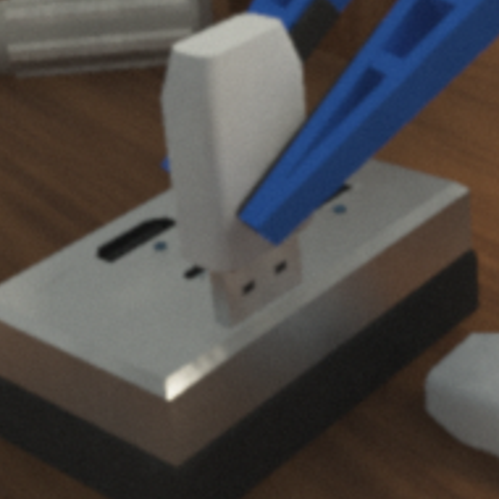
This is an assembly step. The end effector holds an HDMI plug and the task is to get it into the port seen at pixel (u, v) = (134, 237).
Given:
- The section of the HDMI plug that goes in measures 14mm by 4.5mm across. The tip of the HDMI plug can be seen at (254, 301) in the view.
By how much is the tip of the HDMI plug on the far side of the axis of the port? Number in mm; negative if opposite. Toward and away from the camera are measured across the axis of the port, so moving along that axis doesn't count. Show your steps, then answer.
Tip at (254, 301), port at (134, 237)
Gap along the axis ≈ 2.7 mm
Pushed straight in, it lands at (256, 319)
Its miss has a component of 94.8 px towards the camera
Scale that way ≈ 3.61 px/mm
Offset = 94.8 / 3.61 = 26.3 mm
Final answer: -26.3

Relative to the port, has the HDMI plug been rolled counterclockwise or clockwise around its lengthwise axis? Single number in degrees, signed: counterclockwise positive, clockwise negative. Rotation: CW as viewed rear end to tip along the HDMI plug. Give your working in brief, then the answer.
Across its tip, its midline runs from (217, 325) to (290, 278)
Matched to the port, that would run from (218, 325) to (289, 278)
So it's rolled about 1° clockwise
Final answer: -1
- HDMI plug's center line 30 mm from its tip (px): (233, 88)
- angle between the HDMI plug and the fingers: 52°
